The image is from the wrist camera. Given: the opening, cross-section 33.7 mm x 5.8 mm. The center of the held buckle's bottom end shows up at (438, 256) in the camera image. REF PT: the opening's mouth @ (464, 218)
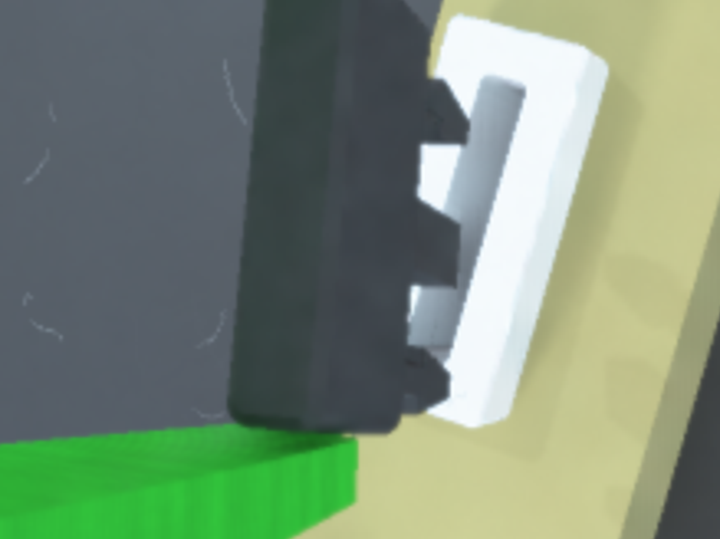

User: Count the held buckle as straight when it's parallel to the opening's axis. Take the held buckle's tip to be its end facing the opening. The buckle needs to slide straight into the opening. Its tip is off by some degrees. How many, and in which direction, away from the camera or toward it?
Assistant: 4 degrees, away from the camera.

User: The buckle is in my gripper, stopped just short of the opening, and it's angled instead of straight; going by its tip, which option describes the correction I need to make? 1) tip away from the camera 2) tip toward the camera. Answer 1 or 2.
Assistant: 2

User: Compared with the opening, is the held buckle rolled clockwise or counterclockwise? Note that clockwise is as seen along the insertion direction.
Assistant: Counterclockwise

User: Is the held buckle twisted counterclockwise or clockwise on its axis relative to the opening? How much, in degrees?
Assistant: Counterclockwise, 14°

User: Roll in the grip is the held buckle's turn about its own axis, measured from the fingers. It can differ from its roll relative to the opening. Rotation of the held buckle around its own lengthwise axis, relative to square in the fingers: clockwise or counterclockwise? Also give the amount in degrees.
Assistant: 0°

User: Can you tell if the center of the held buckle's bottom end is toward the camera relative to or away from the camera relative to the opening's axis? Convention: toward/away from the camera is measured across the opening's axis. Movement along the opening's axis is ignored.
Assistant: Toward

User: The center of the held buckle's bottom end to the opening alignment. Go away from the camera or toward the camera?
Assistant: Away

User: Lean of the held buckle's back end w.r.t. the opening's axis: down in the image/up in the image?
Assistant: Up

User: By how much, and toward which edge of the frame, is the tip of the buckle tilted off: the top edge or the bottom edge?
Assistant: 6° toward the bottom edge
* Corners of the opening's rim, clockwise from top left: (482, 70), (529, 83), (447, 367), (401, 352)
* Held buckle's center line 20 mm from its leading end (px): (383, 226)
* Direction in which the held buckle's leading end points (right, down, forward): [0.23, 0.16, 0.96]
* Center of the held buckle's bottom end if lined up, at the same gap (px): (406, 209)
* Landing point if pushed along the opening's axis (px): (494, 260)
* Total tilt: 8°
